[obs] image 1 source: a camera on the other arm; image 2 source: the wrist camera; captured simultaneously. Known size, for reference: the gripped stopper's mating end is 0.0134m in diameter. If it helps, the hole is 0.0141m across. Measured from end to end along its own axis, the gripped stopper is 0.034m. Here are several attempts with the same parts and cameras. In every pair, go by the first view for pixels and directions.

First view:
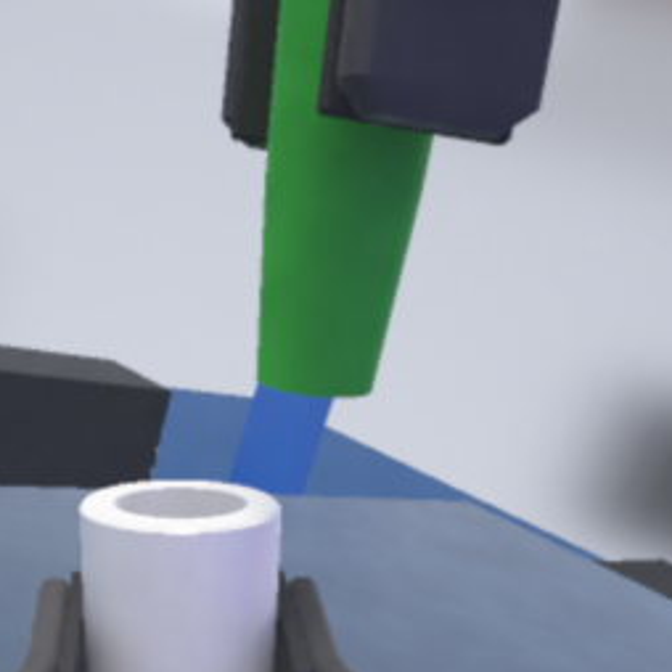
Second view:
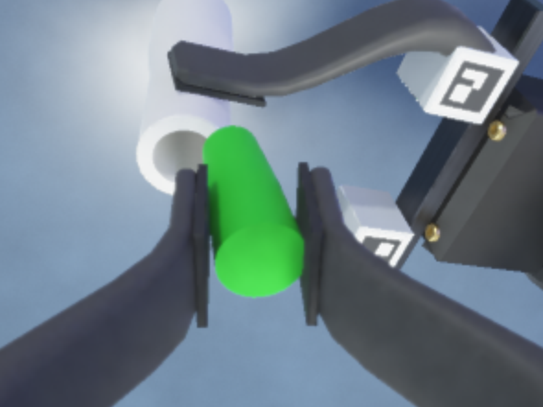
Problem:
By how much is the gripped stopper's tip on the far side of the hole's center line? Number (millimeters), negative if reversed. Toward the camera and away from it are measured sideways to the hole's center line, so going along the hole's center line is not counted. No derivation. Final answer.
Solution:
-5
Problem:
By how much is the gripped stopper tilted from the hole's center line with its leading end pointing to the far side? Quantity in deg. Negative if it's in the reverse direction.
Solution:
5
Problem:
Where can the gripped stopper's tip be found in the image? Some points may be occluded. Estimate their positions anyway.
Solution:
[313, 383]
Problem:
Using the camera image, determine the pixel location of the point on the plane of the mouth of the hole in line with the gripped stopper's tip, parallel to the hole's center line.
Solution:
[306, 517]
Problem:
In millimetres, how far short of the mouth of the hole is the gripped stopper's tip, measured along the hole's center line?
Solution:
13 mm

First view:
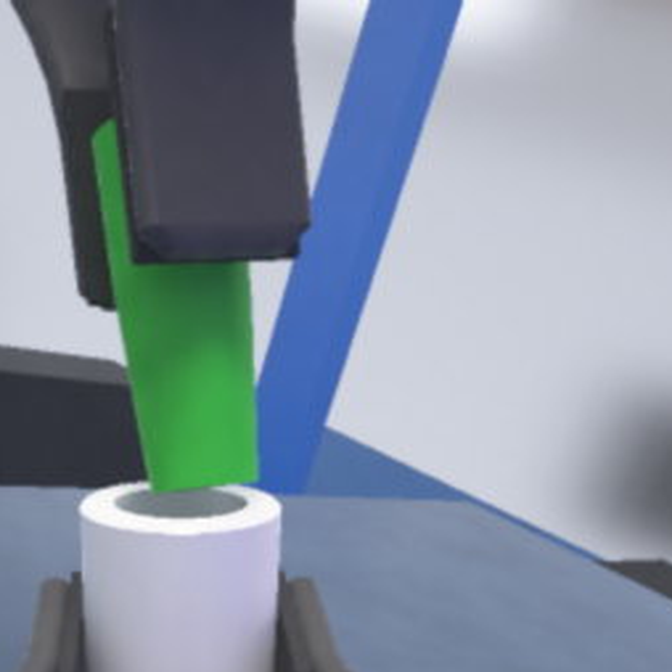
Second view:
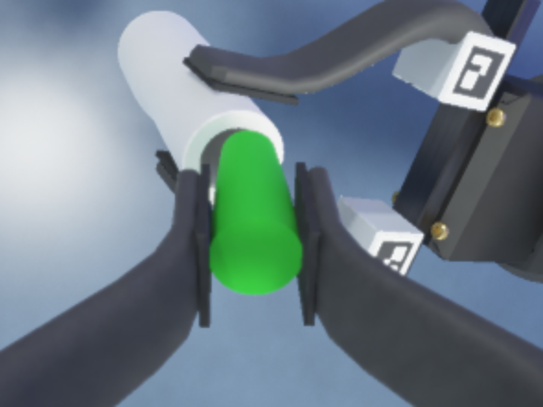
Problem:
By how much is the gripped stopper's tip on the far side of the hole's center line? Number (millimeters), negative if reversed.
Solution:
-2
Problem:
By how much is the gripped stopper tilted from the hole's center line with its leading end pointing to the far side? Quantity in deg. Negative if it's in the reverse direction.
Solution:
-14
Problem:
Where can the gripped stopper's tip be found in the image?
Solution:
[204, 487]
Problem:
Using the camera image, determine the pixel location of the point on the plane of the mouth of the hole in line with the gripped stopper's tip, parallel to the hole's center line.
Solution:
[204, 506]
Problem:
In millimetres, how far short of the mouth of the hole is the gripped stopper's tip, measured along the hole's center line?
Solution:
2 mm

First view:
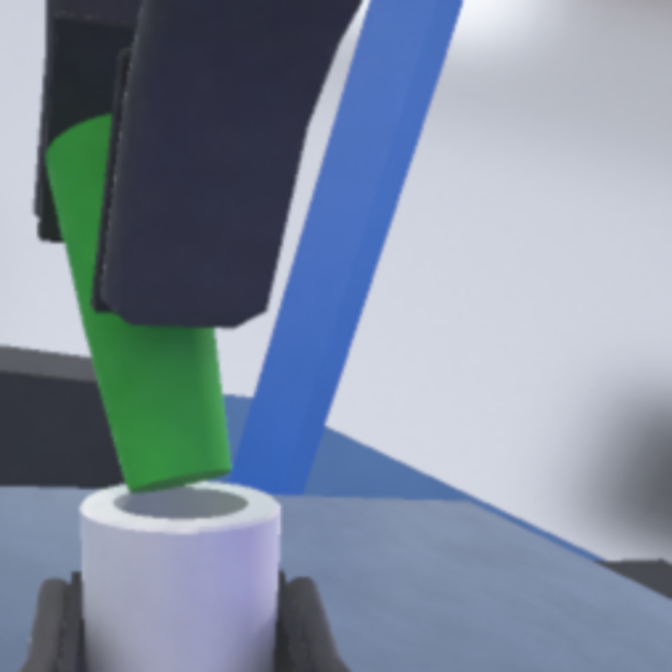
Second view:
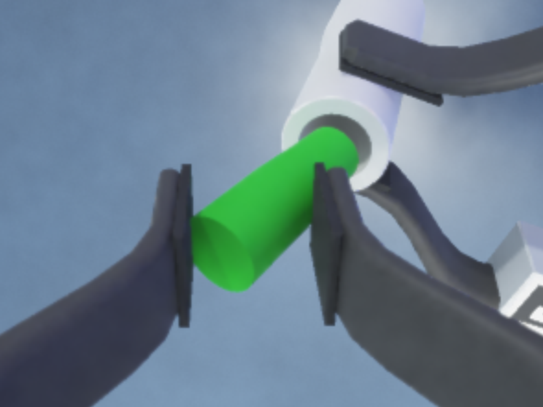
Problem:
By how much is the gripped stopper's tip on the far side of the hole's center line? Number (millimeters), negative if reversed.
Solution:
0
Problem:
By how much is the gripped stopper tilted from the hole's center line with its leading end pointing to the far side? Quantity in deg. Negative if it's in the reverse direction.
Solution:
-19
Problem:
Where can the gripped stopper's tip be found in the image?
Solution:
[180, 481]
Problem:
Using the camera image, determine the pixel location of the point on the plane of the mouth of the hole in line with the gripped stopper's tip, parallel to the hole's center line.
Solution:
[179, 502]
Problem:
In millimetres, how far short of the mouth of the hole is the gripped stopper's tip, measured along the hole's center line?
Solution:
2 mm

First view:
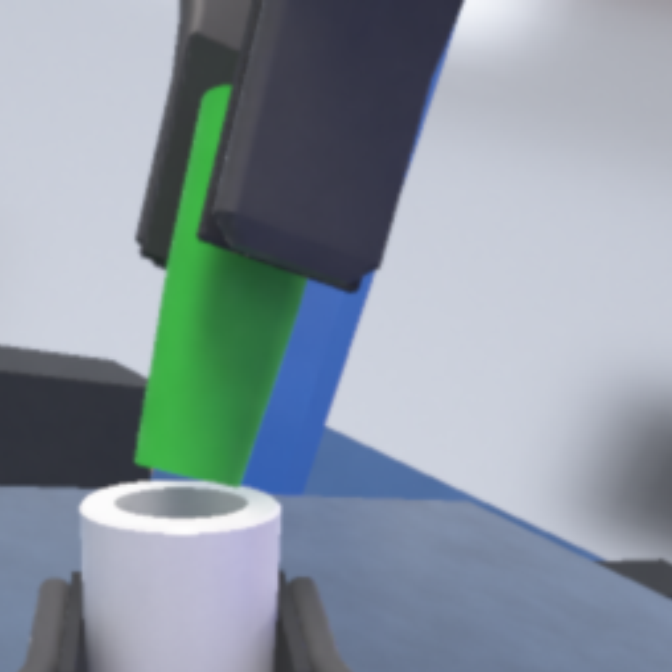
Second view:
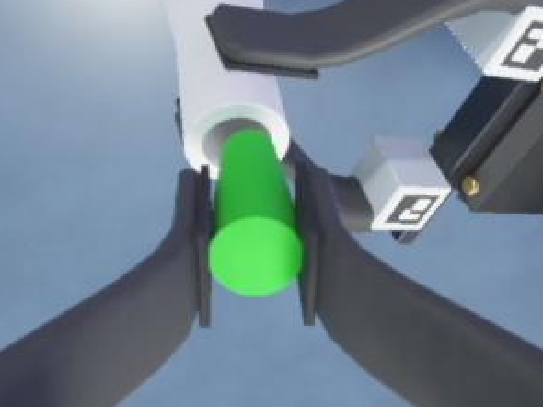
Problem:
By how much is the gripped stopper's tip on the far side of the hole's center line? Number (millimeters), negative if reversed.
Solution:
-2
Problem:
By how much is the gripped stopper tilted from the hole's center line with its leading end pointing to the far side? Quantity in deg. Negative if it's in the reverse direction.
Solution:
-11
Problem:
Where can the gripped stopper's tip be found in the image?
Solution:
[187, 475]
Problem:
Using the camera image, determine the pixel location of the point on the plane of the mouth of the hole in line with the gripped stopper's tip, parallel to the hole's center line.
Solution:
[186, 506]
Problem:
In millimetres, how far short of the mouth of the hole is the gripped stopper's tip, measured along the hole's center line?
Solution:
3 mm

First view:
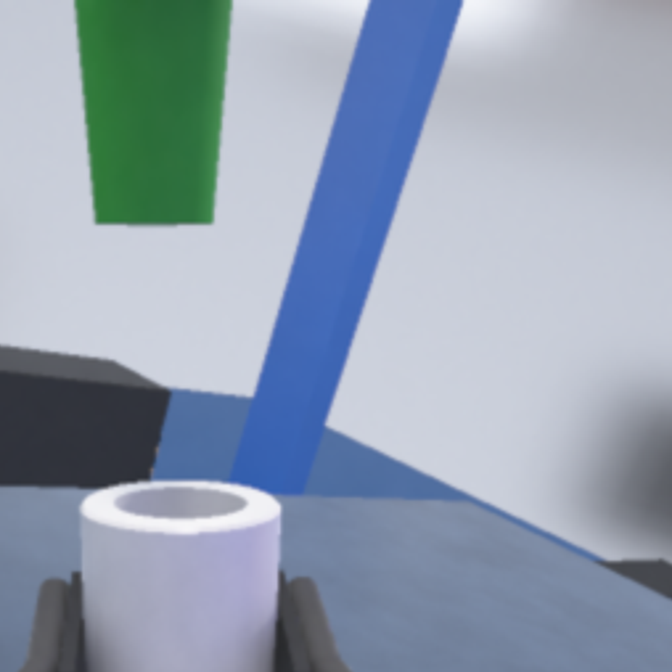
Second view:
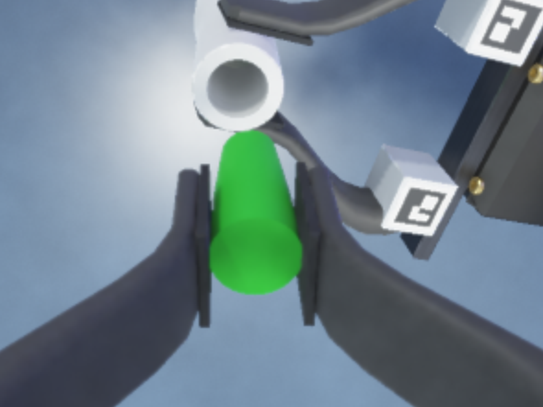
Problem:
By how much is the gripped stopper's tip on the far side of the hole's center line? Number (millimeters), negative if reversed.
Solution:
-3
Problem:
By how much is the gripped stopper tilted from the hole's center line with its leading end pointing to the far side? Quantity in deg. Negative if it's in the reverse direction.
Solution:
0
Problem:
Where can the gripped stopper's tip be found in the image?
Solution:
[153, 224]
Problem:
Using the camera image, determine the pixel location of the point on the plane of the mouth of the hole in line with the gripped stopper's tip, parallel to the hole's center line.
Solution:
[154, 508]
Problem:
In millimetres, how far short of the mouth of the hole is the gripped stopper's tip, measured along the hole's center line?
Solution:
27 mm
